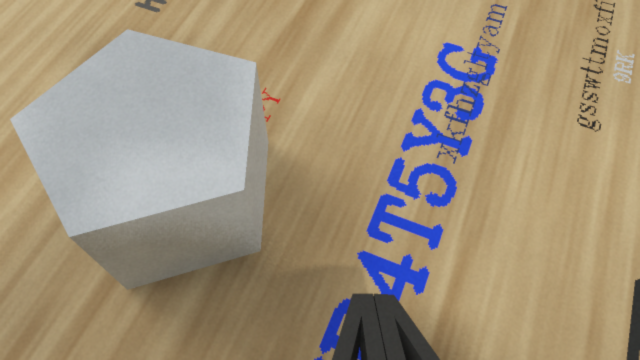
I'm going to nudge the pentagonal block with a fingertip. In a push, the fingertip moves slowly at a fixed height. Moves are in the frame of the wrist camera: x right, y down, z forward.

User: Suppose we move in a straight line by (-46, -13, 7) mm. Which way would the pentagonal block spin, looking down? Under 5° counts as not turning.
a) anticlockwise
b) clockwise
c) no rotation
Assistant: b

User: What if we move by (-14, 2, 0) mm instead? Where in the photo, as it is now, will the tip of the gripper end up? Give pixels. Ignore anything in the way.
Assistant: (301, 313)

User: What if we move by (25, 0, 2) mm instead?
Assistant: (493, 302)

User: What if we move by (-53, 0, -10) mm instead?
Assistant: (79, 320)

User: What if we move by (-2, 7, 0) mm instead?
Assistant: (364, 339)
